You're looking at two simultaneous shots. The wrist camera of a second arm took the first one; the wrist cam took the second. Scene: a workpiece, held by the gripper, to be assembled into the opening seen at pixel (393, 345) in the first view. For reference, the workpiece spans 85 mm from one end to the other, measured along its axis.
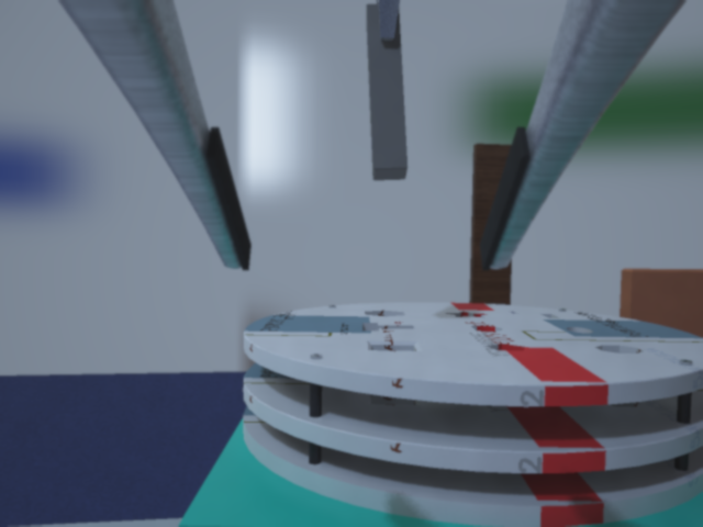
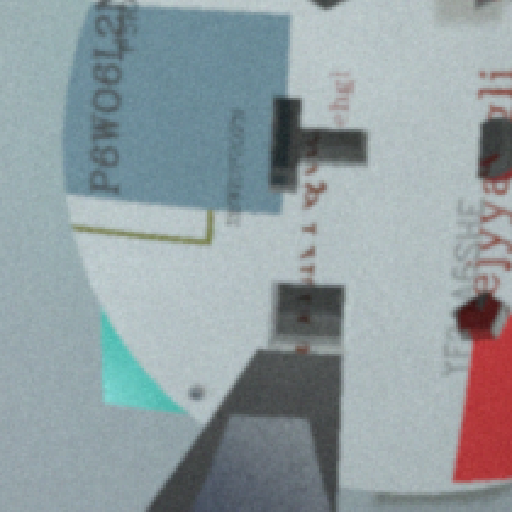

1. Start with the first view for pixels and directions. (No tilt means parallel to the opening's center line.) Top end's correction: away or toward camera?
toward

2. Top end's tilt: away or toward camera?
away

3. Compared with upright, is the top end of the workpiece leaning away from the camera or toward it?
away

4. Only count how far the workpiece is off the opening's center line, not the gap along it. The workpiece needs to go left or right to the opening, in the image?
Right

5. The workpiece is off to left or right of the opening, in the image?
Left

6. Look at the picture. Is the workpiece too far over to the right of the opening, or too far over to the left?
left

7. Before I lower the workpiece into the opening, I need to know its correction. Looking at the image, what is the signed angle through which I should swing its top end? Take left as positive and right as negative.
-4°

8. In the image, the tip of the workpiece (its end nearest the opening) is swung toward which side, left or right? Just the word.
right

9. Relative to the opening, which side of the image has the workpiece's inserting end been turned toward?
Right

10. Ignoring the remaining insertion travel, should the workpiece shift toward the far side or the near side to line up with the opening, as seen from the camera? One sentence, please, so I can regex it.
It should shift toward the near side.

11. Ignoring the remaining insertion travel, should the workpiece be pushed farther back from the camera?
No.
